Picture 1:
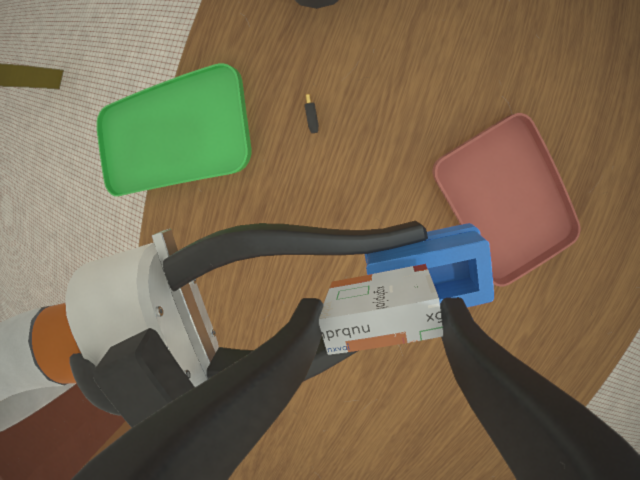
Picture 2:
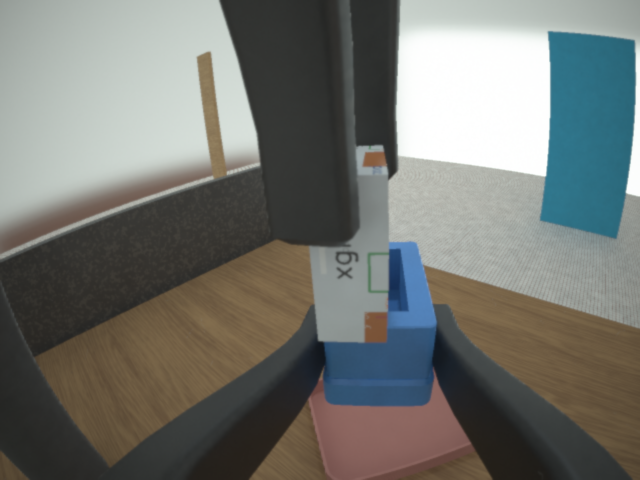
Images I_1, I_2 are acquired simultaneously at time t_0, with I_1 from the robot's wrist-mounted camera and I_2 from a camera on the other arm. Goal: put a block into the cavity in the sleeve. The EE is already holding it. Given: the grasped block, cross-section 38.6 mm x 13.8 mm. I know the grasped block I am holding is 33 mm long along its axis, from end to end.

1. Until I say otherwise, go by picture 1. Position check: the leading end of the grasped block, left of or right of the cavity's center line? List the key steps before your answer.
Leading end at (381, 288), cavity at (433, 284)
Gap along the axis ≈ 6.8 mm
Pushed straight in, it lands at (381, 282)
Its miss has a component of 50.3 px left
Scale that way ≈ 2.34 px/mm
Offset = 50.3 / 2.34 = 21.5 mm
Final answer: Left
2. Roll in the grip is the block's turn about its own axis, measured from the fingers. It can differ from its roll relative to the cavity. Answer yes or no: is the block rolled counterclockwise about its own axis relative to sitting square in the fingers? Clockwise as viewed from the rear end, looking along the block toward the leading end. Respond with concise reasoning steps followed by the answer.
Across its leading end, its midline runs from (335, 296) to (428, 279)
Square in the fingers, that would run from (334, 288) to (428, 287)
So it's rolled about 11° counterclockwise
Final answer: Yes
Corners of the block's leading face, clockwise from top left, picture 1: (332, 281), (425, 263), (430, 294), (339, 311)
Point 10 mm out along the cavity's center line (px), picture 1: (436, 293)
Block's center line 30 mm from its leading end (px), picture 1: (381, 323)
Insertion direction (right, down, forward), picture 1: [0.17, -0.25, 0.95]
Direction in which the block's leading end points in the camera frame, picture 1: [0.17, -0.25, 0.95]
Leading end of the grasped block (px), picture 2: (358, 292)
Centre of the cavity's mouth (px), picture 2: (379, 275)
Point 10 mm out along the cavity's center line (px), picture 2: (379, 245)
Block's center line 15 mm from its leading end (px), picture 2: (356, 236)
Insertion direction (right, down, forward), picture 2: [0.08, 0.92, 0.38]
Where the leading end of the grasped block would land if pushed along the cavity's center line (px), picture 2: (358, 314)
